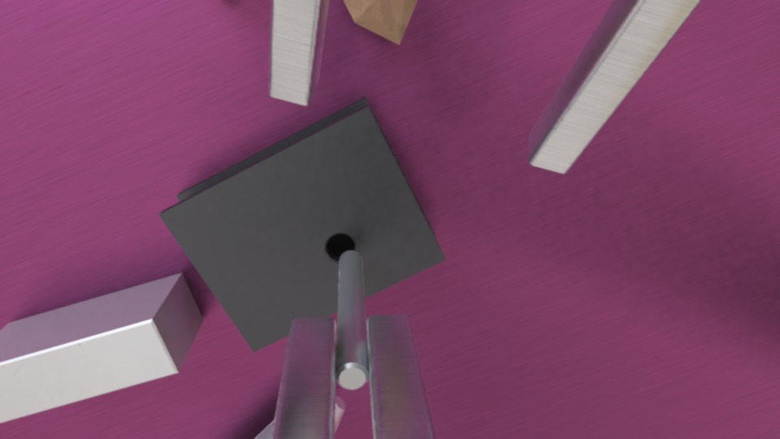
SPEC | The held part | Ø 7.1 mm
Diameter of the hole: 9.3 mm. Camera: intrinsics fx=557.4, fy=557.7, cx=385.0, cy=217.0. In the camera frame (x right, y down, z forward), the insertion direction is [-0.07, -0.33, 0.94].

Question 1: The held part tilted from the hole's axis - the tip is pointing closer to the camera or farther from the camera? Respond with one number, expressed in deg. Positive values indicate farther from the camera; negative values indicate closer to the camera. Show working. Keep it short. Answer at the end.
If it were straight, the held part would be seen about 24° from end-on
It's seen about 27° from end-on
Its tail end leans 27 - 24 = 3° farther from the camera, so its tip points closer to the camera
Final answer: -3

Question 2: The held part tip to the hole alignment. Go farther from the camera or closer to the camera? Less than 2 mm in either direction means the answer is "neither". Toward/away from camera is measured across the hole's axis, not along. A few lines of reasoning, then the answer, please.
Tip at (351, 259), hole at (340, 248)
Gap along the axis ≈ 6.7 mm
Pushed straight in, it lands at (350, 251)
Its miss has a component of 2.9 px farther from the camera
Scale that way ≈ 2.94 px/mm
Offset = 2.9 / 2.94 = 1.0 mm
Final answer: neither

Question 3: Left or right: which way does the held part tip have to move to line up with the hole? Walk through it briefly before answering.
Tip at (351, 259), hole at (340, 248)
Gap along the axis ≈ 6.7 mm
Pushed straight in, it lands at (350, 251)
Its miss has a component of 10.1 px right
Scale that way ≈ 3.18 px/mm
Offset = 10.1 / 3.18 = 3.2 mm
Final answer: left
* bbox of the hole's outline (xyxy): [325, 234, 355, 261]
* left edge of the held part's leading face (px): (341, 259)
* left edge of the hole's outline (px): (325, 248)
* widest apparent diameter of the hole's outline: 30 px
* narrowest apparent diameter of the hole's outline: 27 px
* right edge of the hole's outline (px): (355, 248)
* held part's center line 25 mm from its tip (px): (351, 303)
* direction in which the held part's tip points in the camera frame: [-0.06, -0.38, 0.92]
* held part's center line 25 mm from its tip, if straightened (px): (352, 298)
